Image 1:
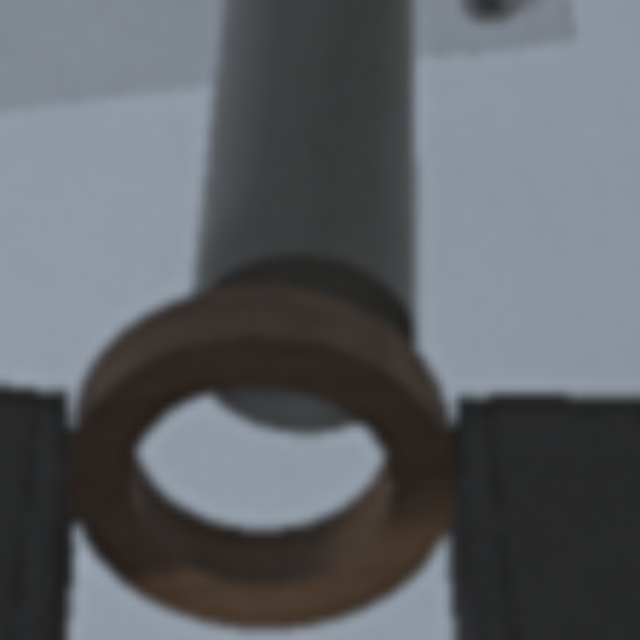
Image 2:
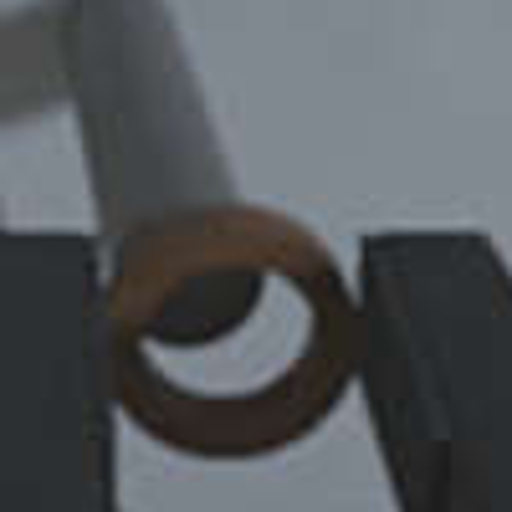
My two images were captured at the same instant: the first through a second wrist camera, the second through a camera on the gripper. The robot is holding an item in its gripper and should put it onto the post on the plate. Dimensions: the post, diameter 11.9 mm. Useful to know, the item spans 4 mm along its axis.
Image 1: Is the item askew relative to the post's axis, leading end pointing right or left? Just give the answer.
Left
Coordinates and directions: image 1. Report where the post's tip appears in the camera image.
(301, 346)
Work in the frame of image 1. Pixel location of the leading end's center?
(260, 432)
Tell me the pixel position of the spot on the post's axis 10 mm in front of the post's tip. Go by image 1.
(295, 477)
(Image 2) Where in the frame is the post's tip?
(188, 278)
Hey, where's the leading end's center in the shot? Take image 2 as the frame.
(224, 318)
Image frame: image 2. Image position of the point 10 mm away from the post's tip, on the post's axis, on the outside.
(204, 336)
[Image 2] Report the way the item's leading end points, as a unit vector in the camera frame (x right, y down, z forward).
[0.00, -0.29, 0.96]
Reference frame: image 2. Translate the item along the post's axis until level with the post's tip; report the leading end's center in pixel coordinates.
(212, 278)
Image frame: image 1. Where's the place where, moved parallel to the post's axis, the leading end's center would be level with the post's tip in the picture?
(266, 343)
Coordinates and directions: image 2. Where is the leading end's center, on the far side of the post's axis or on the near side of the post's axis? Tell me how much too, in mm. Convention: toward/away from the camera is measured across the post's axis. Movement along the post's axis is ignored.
1 mm to the far side
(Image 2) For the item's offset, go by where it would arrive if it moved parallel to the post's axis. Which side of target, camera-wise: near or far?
Far.
